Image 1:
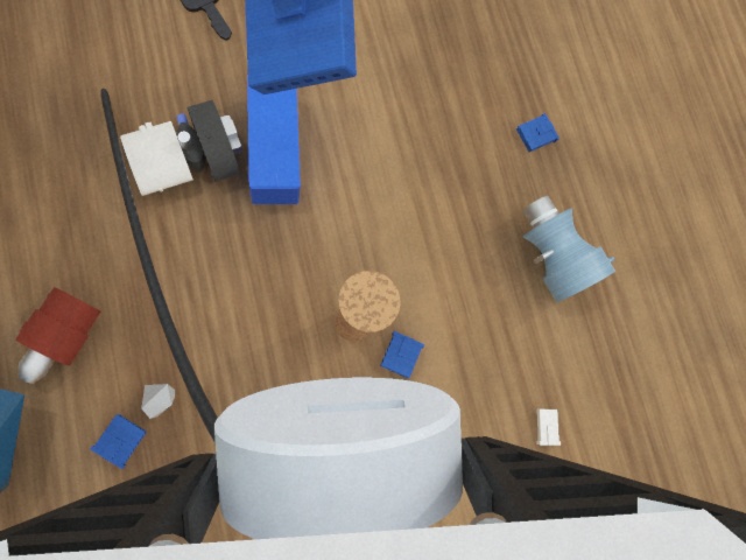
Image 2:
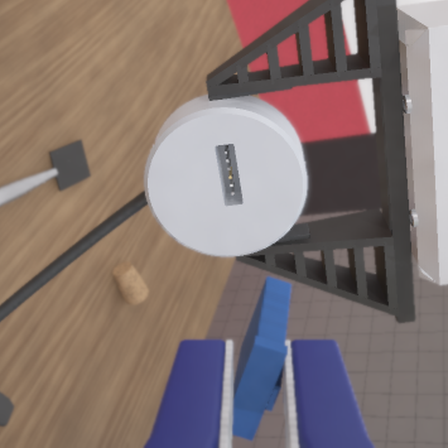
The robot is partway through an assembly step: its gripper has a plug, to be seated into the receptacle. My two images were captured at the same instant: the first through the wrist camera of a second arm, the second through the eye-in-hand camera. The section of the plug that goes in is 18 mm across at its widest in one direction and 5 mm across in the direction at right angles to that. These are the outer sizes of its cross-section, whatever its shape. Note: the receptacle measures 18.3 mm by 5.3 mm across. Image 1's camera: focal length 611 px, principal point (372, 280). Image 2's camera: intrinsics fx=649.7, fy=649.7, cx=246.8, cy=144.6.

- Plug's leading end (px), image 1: (301, 82)
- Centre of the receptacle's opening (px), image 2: (229, 175)
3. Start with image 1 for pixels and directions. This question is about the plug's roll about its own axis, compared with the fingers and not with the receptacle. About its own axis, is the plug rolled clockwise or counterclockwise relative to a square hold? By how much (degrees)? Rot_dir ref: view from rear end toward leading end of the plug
Clockwise, 17.2 degrees
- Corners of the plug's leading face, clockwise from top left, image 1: (247, 87), (344, 66), (357, 77), (263, 95)
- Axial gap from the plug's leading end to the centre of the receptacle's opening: 57 mm
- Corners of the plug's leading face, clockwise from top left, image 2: (267, 274), (292, 283), (264, 354), (240, 347)
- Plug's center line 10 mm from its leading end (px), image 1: (299, 22)
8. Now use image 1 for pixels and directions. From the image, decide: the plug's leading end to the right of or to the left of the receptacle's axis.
Left
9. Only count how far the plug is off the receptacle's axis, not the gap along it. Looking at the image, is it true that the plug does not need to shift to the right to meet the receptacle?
No
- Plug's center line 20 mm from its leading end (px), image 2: (254, 388)
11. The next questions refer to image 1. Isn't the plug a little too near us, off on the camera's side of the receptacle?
Yes
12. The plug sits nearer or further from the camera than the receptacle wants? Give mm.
Nearer, 8 mm.
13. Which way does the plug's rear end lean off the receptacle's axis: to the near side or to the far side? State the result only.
Far side
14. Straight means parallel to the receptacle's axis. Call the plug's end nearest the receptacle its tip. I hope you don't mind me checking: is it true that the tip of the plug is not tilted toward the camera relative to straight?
No
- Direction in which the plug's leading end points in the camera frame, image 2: [0.12, -0.36, 0.93]
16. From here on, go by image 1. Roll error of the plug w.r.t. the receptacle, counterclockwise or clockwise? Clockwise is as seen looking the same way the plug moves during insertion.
Clockwise
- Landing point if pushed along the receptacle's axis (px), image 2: (262, 191)
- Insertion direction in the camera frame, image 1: [0.05, 1.00, 0.08]
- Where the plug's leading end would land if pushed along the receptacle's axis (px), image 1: (321, 422)
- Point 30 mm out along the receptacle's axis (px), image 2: (224, 227)
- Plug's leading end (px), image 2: (265, 316)
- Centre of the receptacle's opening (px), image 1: (356, 406)
